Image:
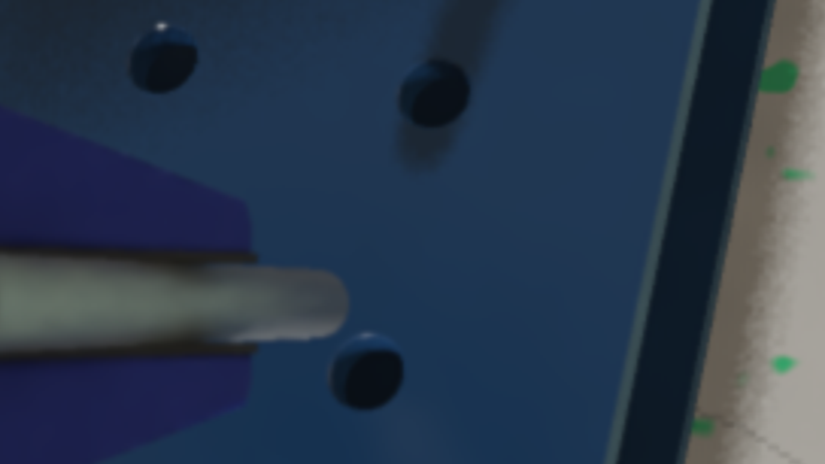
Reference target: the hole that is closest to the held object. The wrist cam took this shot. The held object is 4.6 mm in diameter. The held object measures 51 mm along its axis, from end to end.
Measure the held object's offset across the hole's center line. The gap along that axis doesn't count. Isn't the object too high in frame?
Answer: Yes

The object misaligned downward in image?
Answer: No

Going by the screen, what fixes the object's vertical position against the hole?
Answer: Bring it lower

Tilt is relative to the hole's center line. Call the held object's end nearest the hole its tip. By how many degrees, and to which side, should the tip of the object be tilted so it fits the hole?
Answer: 2° to the left

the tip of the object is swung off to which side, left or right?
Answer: right

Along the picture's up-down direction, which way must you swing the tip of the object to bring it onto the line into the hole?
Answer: Downward

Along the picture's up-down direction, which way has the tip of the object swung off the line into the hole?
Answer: Upward

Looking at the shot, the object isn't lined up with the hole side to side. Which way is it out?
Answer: Left

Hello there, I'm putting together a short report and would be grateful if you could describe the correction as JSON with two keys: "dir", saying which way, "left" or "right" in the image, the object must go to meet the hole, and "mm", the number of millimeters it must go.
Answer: {"dir": "right", "mm": 1}

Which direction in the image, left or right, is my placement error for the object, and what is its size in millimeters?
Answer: Left, 1 mm
